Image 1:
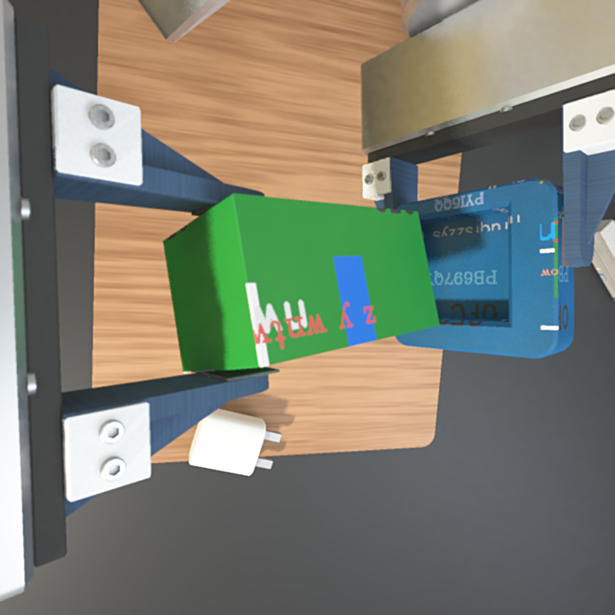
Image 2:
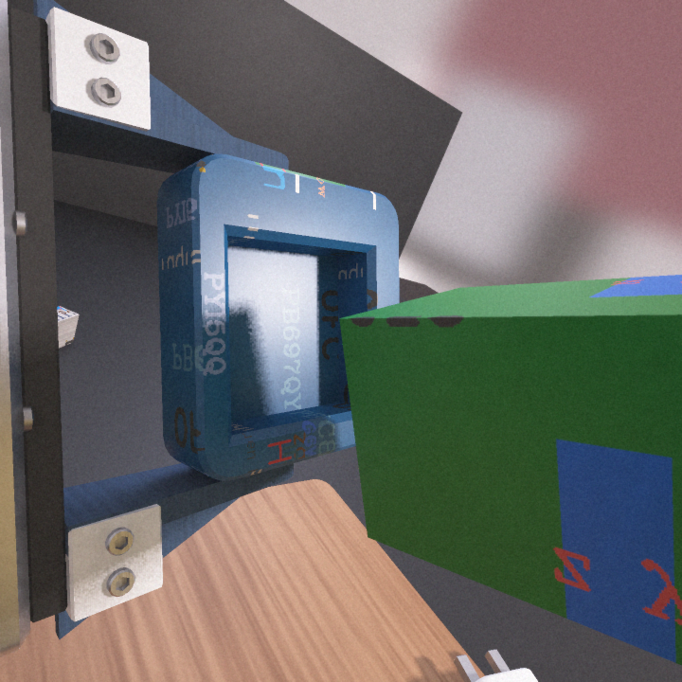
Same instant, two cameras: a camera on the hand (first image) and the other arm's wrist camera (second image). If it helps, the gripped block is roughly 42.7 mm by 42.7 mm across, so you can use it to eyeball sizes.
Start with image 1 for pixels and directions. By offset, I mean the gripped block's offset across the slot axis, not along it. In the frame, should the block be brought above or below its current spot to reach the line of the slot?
Above
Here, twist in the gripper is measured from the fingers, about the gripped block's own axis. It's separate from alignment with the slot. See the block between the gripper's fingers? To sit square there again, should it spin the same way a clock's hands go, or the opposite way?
It should spin the same way as a clock's hands, by 9.5°.
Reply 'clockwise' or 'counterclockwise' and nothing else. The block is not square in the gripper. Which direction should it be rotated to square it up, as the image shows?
clockwise
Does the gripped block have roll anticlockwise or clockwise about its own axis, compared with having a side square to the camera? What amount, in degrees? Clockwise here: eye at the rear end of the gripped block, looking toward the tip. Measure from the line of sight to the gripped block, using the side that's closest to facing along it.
7.6° anticlockwise
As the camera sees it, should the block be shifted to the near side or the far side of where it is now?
the near side
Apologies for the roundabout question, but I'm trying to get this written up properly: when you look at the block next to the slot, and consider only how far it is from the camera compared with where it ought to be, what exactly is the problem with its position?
It's too far from the camera
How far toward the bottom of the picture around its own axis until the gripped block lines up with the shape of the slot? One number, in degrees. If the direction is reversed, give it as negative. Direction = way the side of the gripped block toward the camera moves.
9.5
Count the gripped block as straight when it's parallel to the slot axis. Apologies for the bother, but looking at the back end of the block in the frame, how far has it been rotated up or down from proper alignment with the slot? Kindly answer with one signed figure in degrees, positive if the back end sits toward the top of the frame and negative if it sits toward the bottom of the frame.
-3.1°
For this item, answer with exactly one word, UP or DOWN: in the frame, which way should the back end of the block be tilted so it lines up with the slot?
UP
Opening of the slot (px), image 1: (452, 267)
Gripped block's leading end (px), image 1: (383, 279)
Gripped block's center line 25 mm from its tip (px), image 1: (341, 283)
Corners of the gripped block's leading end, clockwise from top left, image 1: (337, 241), (418, 211), (440, 325), (354, 336)
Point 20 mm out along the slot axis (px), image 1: (426, 266)
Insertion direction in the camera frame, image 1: [0.74, -0.03, 0.67]
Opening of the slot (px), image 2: (312, 333)
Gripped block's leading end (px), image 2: (417, 397)
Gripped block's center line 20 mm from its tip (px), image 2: (505, 409)
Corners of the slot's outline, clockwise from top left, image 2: (232, 234), (371, 251), (373, 408), (236, 436)
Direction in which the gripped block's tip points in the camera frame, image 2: [-0.73, -0.01, 0.69]
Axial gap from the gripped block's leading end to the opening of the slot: 0.0296 m
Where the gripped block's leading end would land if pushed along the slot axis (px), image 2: (327, 385)
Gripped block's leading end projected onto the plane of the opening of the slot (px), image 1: (424, 279)
